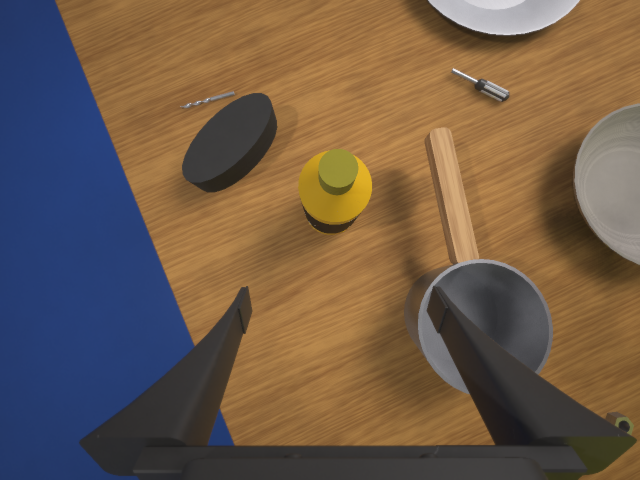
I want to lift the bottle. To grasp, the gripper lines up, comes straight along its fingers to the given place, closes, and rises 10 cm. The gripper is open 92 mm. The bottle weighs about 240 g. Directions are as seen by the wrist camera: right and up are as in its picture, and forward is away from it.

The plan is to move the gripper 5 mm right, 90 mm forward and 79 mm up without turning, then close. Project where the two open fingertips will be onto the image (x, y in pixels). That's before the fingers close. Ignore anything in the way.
(283, 182) and (391, 182)

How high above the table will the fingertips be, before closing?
95 mm

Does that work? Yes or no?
Yes
